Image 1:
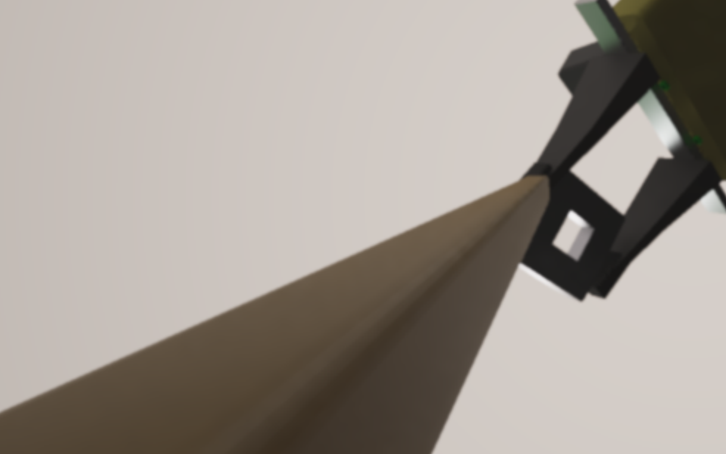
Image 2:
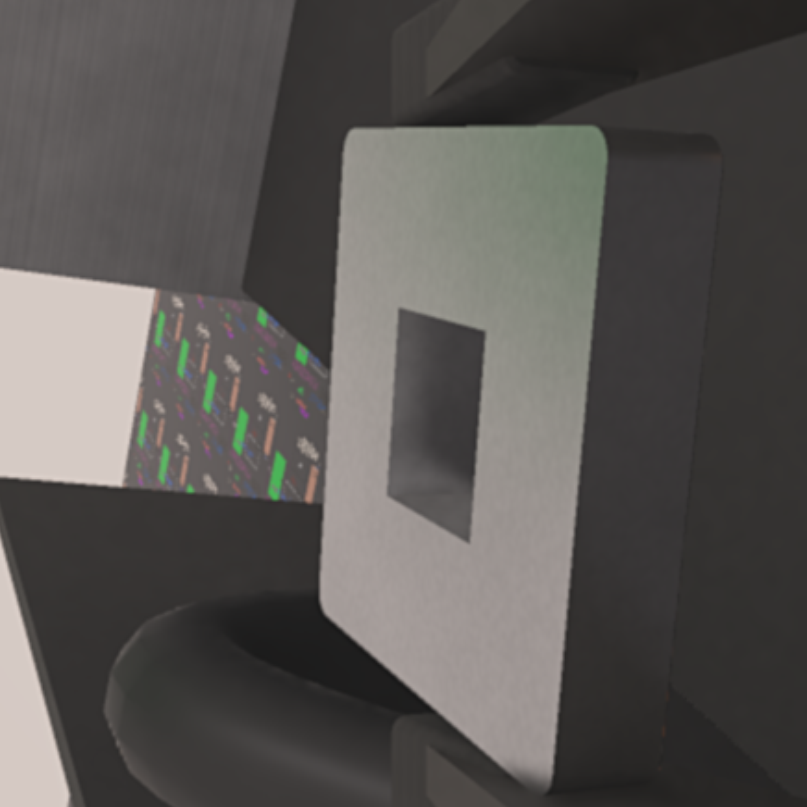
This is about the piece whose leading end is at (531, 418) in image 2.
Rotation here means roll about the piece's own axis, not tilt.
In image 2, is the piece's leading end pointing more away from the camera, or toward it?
Away

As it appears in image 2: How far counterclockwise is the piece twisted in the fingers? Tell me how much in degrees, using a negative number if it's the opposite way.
-12

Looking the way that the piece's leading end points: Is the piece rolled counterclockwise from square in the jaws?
No

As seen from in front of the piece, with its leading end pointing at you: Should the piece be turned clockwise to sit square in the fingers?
Yes
